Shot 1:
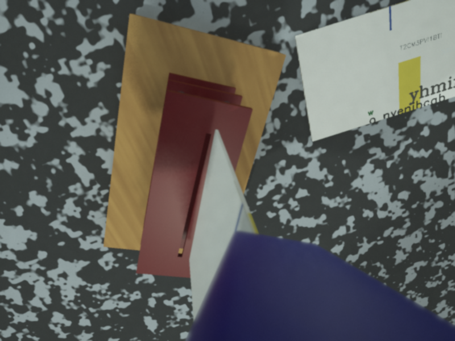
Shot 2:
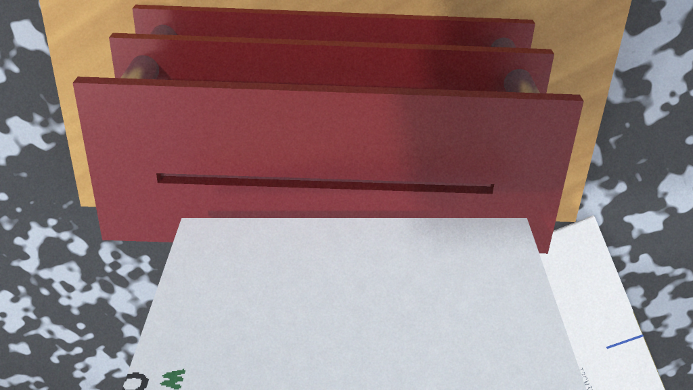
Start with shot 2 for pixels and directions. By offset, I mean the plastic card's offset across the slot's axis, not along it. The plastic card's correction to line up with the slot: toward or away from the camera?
Toward

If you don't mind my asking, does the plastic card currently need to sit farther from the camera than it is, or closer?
closer

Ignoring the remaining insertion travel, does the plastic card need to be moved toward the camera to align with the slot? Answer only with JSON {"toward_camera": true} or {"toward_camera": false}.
{"toward_camera": true}

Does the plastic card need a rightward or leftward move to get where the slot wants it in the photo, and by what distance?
Leftward, 5 mm

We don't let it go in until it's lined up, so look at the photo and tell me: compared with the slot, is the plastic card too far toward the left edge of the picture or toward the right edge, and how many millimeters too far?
Toward the right edge, 5 mm

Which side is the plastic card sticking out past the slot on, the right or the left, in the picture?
right

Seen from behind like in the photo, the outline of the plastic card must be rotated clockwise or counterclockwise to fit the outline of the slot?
clockwise
